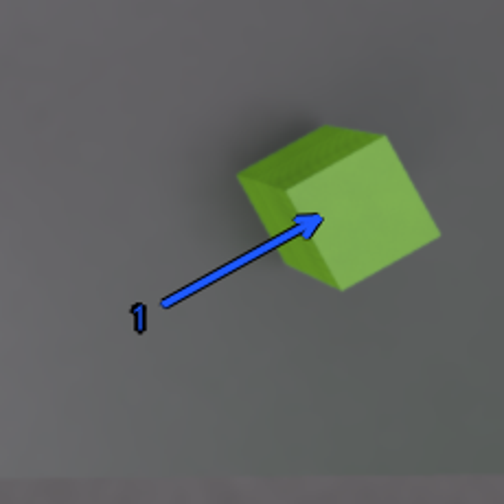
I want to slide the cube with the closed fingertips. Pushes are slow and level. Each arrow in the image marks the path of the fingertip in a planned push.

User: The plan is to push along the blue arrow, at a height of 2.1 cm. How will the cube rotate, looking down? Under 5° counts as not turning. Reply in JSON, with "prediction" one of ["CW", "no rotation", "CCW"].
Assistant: {"prediction": "no rotation"}
